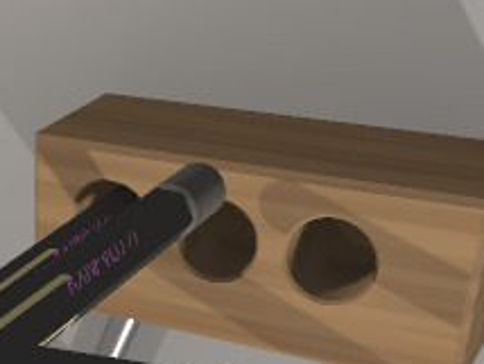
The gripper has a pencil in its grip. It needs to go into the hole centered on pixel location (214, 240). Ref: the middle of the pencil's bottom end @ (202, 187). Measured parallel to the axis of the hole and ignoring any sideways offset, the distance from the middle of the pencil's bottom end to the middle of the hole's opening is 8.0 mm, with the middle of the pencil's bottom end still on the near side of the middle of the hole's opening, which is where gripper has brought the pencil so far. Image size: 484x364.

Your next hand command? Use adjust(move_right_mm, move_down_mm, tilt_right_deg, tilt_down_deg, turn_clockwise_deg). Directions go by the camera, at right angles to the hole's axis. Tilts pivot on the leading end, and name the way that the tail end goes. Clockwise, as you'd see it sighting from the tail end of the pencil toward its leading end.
adjust(0.2, 11.2, 0, 1, 0)
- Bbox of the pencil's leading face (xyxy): [182, 167, 221, 206]
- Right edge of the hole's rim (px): (255, 249)
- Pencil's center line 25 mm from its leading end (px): (129, 242)
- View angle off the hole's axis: 29.3 degrees
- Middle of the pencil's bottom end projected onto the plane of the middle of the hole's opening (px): (222, 171)
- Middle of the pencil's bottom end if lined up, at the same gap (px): (194, 257)
